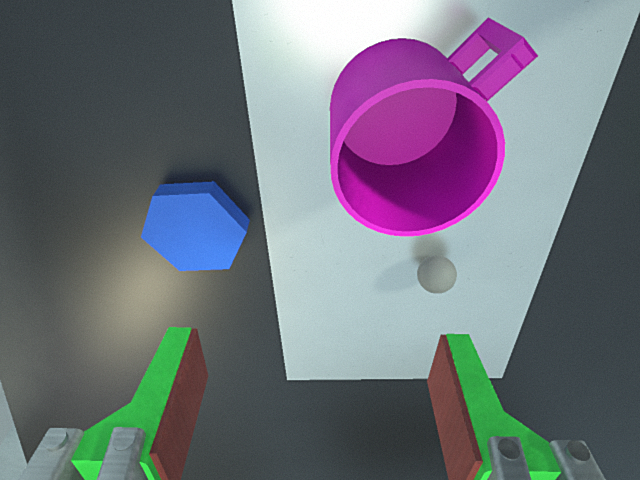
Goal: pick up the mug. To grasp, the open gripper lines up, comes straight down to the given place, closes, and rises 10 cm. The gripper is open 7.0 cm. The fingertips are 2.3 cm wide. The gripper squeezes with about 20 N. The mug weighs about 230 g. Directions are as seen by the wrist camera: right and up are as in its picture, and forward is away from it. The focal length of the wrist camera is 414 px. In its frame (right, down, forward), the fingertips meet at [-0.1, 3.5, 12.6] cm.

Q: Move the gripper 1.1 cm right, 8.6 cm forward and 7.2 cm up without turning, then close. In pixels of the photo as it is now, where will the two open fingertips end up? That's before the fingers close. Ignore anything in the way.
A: [272, 166] and [409, 169]

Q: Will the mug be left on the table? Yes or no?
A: No
